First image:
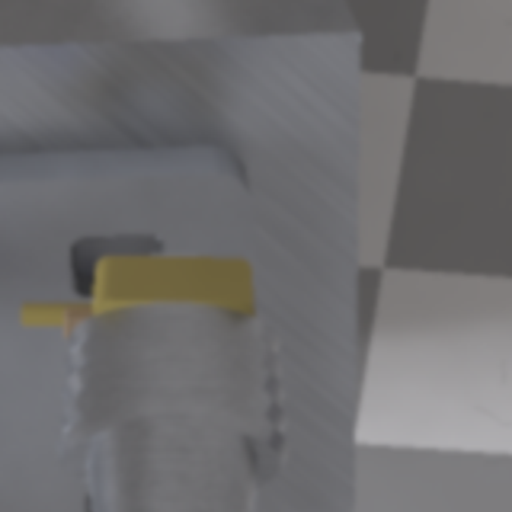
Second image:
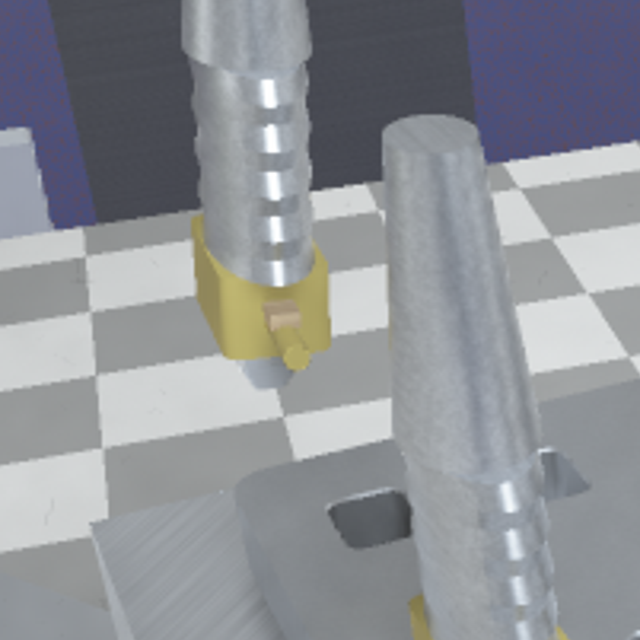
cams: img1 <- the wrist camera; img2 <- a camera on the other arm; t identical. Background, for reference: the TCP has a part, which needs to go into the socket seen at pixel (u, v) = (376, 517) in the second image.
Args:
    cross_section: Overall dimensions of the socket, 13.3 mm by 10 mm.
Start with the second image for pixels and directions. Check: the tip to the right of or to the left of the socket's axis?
Left
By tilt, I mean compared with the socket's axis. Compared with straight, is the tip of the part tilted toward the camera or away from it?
The tip is tilted 1.6° away from the camera.
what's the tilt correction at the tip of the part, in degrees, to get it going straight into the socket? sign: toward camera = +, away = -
+1.6°
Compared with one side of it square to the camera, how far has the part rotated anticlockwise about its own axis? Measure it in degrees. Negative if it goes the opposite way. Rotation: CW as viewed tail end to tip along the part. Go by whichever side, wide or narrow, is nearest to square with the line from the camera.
10.6
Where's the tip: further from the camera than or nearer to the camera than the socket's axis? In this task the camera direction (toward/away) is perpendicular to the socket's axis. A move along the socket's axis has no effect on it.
Further
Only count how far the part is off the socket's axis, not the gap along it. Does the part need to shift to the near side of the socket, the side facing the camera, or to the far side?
near
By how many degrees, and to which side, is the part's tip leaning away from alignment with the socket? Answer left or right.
6.5 degrees, left
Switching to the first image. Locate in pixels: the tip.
x=174, y=265
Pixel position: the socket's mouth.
x=118, y=268
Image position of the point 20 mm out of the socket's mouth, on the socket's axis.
x=118, y=334
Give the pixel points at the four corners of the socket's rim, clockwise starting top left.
x=72, y=240, x=161, y=236, x=163, y=295, x=75, y=299
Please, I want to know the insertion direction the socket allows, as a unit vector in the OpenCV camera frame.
[-0.05, -0.34, 0.94]
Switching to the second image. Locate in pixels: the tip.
x=265, y=379
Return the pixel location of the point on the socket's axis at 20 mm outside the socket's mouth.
x=353, y=372
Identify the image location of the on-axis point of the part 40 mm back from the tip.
x=247, y=53
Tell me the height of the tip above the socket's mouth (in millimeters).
18 mm
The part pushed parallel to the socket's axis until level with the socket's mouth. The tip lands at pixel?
x=289, y=507
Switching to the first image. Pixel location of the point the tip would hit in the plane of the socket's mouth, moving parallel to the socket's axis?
x=170, y=210
